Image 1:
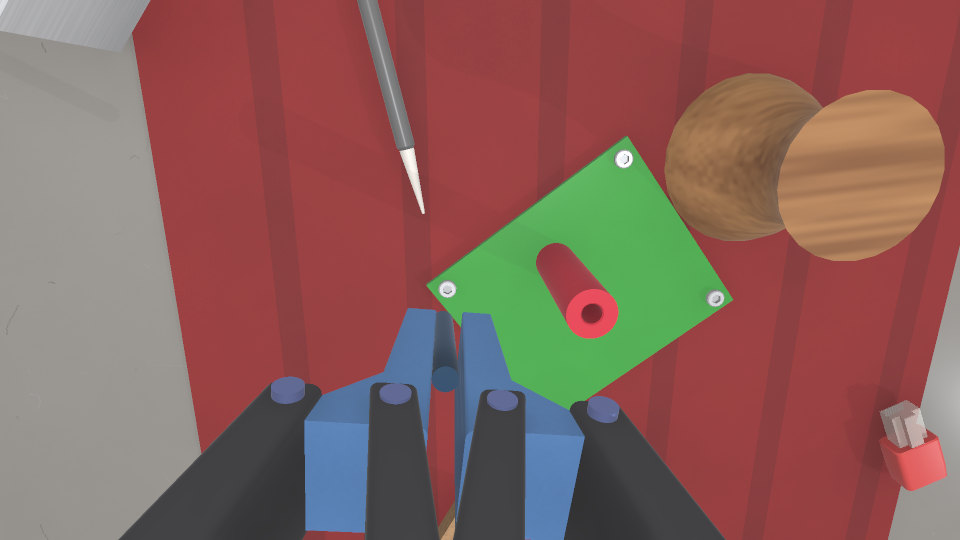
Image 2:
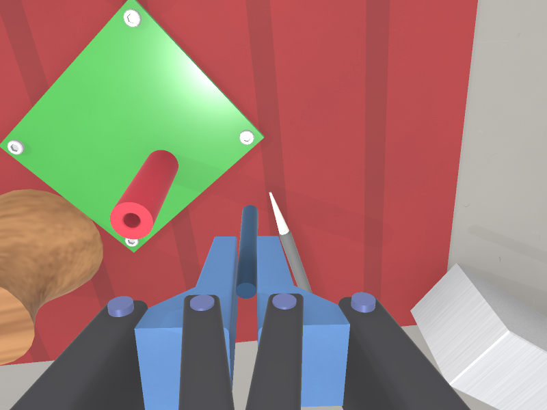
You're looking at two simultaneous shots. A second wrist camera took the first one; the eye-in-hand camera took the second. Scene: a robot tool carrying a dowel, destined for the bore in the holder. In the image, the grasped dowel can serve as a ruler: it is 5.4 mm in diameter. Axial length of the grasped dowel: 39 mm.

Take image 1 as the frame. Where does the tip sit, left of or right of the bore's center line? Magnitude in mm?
38.3 mm left
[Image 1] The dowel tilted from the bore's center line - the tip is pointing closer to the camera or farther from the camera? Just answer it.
farther
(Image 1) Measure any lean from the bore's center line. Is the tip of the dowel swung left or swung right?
It's swung left.
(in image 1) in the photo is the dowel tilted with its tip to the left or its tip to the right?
left
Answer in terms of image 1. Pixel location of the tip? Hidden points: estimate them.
[442, 320]
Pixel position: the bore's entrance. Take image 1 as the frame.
[592, 314]
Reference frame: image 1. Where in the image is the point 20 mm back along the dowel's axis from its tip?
[443, 346]
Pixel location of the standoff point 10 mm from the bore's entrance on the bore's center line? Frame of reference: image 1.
[602, 328]
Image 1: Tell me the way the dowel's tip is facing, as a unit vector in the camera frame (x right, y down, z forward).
[-0.08, -0.21, 0.98]
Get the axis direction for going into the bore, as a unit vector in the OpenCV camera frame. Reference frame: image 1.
[-0.05, -0.28, 0.96]
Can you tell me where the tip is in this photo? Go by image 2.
[250, 211]
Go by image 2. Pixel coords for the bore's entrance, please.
[131, 221]
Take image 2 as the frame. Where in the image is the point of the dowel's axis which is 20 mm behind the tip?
[248, 247]
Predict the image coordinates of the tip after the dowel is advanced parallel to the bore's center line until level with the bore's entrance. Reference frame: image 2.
[250, 209]
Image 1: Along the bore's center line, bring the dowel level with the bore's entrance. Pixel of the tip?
[442, 317]
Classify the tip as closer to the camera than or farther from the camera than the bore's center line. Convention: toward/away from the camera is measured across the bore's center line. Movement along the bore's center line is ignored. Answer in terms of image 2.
closer
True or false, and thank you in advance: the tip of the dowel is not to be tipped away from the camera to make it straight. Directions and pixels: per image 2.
False
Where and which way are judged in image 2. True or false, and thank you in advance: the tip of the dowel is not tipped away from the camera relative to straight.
True
